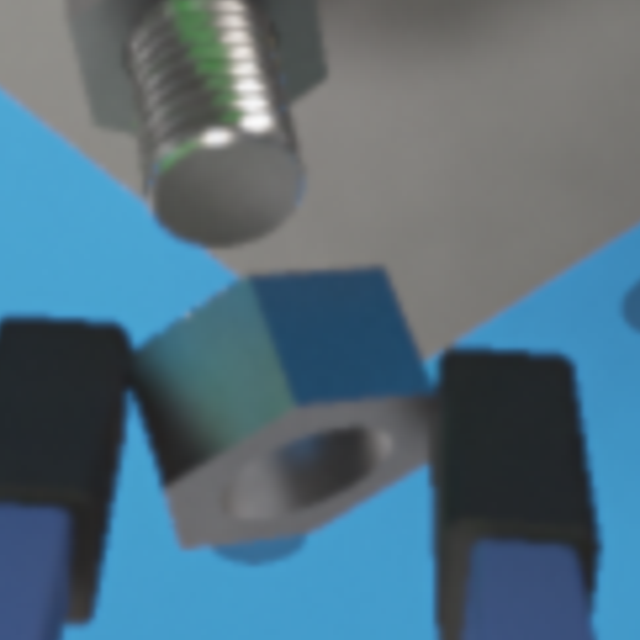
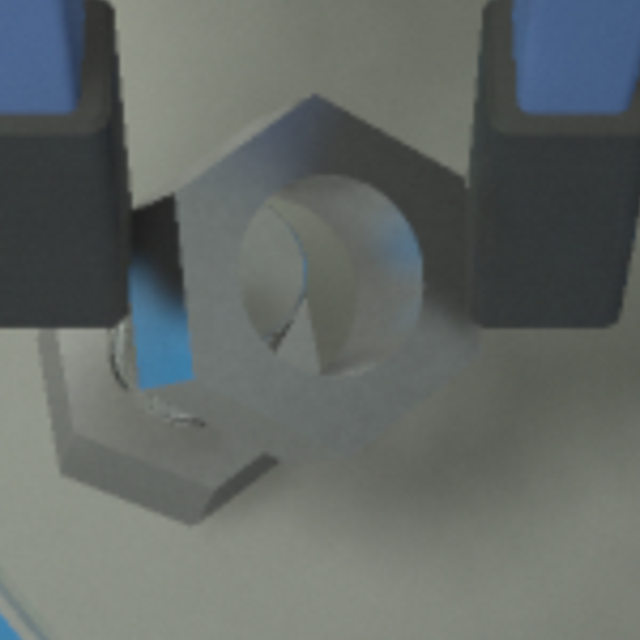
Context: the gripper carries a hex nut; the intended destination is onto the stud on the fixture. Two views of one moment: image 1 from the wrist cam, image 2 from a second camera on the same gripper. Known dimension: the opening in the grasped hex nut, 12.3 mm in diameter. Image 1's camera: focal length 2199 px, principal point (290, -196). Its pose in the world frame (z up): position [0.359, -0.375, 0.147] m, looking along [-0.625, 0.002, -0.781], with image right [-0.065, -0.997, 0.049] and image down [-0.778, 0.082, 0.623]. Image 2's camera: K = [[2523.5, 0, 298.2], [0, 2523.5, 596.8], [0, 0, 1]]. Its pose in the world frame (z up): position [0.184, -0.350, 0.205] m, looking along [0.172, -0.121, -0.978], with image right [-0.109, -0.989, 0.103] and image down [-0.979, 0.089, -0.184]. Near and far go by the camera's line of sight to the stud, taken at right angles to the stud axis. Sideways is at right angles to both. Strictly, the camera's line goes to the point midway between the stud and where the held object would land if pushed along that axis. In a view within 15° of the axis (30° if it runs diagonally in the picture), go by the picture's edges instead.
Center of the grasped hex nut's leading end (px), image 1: (258, 342)
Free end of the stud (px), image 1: (226, 194)
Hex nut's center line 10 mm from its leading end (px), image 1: (305, 470)
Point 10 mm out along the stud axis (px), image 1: (244, 296)
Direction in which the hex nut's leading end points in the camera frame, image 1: [-0.32, -0.73, 0.61]
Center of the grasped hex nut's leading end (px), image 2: (270, 293)
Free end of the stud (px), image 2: (226, 265)
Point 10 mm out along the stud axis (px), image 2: (252, 206)
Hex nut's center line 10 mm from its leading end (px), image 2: (331, 276)
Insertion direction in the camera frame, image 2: [-0.20, 0.26, 0.95]
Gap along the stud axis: 9.2 mm
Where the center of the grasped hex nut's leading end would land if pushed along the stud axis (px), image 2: (245, 343)
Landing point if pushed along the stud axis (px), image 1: (242, 248)

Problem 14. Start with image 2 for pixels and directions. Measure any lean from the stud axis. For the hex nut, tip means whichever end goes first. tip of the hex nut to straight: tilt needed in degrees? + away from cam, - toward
-9°

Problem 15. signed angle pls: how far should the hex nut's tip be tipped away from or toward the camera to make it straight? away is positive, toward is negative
-9°

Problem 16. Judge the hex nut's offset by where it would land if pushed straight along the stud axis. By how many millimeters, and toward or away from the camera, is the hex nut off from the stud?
4.7 mm toward the camera.

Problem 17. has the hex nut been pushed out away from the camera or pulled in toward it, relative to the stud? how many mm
pulled in toward the camera, 4.7 mm

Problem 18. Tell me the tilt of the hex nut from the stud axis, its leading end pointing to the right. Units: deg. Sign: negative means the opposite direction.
-16

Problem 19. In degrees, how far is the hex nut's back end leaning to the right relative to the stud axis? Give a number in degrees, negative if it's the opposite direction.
16
